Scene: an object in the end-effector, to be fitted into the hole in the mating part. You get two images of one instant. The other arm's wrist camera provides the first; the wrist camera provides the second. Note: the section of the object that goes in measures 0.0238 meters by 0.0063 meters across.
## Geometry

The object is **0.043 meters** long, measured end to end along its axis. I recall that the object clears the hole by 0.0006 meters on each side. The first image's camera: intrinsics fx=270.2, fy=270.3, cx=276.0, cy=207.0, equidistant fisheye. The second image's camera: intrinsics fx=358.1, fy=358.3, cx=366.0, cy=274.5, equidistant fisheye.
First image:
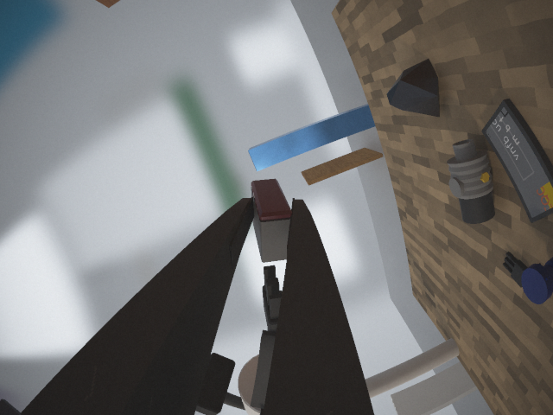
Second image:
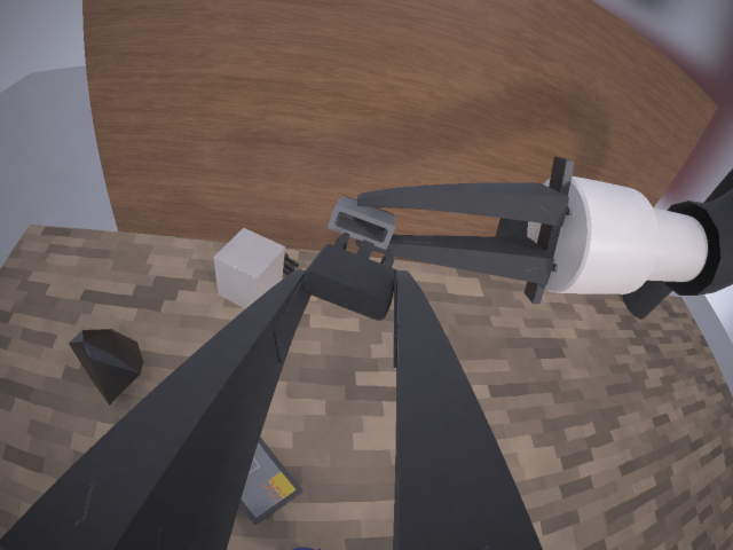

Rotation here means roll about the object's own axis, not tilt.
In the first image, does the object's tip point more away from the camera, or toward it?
toward
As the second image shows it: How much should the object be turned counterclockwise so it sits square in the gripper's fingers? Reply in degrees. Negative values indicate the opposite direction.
20
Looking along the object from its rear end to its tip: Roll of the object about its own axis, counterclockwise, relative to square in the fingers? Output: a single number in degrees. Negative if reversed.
-20
